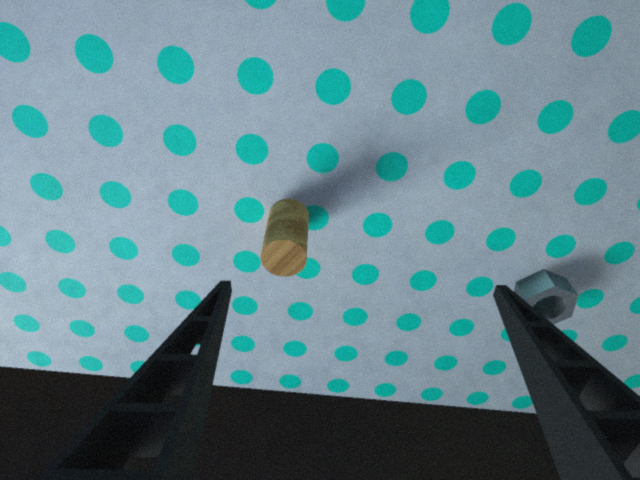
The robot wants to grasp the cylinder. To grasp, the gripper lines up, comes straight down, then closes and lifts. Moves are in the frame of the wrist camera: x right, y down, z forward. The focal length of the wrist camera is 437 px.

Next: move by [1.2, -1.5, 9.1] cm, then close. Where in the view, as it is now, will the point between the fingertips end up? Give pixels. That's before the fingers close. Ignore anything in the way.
[368, 240]

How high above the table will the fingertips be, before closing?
2.8 cm

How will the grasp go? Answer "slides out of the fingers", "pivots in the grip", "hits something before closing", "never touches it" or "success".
hits something before closing
